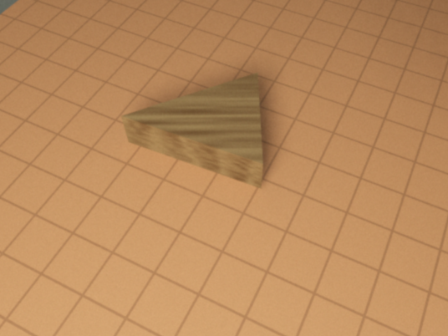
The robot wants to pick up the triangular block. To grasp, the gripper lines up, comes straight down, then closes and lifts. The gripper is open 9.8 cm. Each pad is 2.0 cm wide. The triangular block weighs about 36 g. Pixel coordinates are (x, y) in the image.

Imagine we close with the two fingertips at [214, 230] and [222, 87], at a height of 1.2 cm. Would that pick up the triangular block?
Yes
